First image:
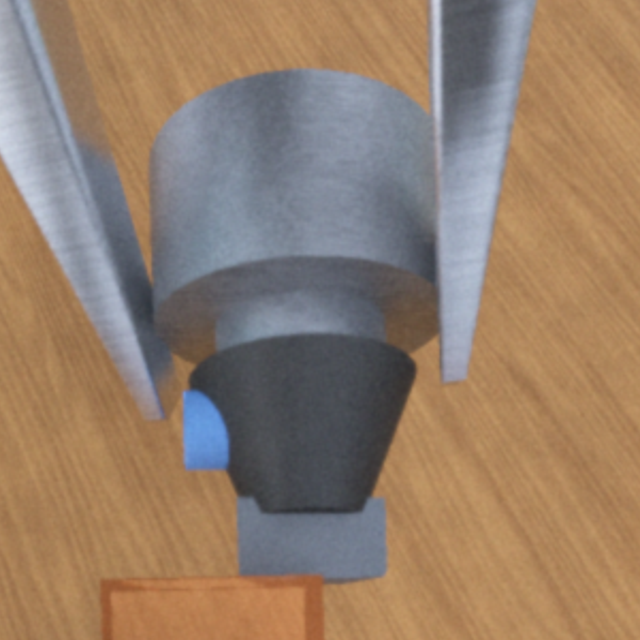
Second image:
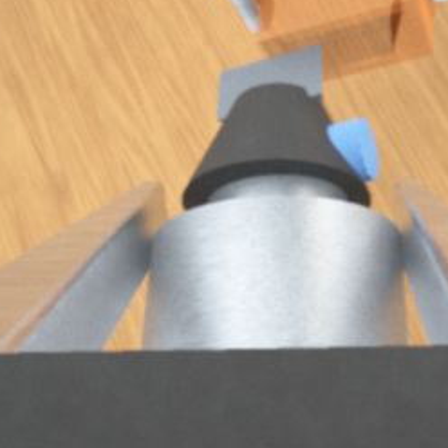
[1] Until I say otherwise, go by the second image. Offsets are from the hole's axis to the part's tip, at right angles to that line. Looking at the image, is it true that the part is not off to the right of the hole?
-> Yes
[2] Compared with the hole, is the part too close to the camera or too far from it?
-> Too far
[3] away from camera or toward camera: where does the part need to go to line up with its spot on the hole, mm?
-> toward camera, 8.5 mm
